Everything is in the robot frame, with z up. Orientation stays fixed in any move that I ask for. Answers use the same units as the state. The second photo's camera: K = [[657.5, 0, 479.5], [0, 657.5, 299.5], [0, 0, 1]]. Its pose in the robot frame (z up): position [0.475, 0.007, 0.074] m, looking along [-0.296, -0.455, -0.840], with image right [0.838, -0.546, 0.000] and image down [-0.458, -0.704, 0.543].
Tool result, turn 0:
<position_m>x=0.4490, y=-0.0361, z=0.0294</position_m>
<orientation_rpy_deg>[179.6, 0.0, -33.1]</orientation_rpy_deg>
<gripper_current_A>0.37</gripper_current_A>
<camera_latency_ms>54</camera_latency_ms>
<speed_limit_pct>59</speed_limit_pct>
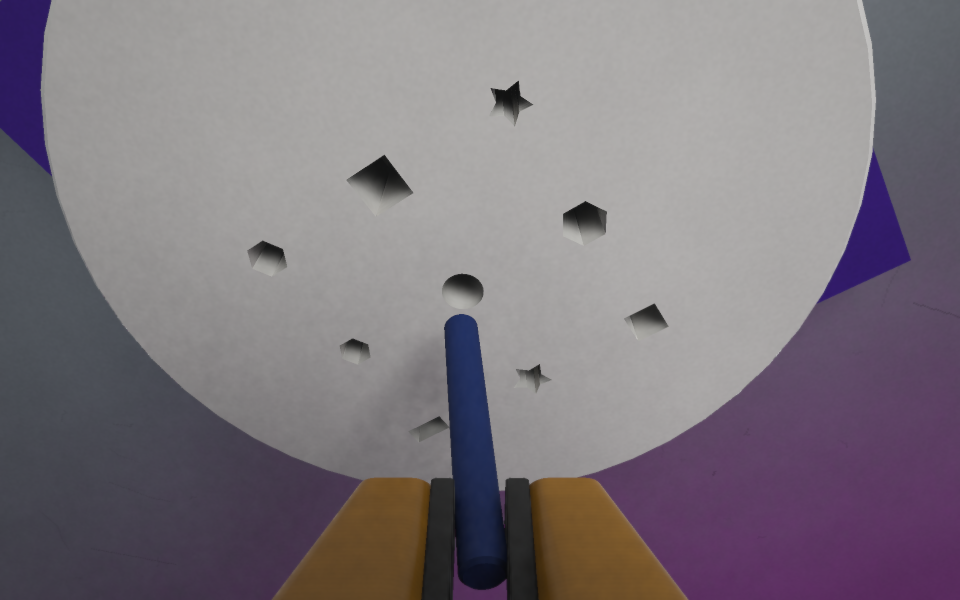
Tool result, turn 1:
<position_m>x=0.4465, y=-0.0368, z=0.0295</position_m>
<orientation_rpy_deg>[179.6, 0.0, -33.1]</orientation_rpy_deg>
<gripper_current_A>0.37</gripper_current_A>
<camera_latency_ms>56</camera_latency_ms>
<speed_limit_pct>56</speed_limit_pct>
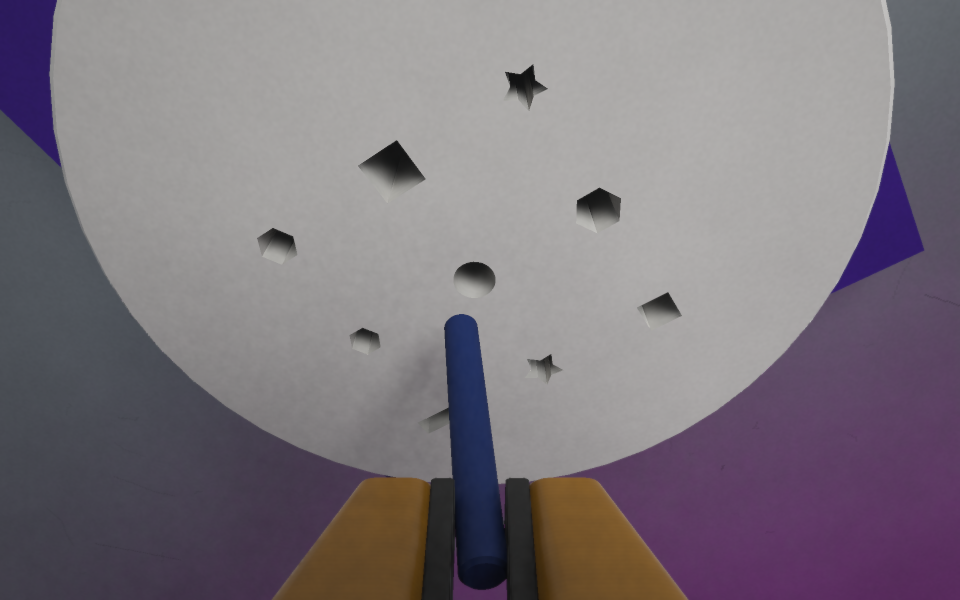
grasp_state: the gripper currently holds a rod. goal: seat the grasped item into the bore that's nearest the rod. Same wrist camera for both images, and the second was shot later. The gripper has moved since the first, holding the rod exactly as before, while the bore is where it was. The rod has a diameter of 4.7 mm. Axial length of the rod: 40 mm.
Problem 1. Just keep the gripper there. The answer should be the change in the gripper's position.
x=0.0000, y=0.0000, z=0.0000
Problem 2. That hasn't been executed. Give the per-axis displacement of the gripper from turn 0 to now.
x=-0.0025, y=-0.0007, z=0.0001
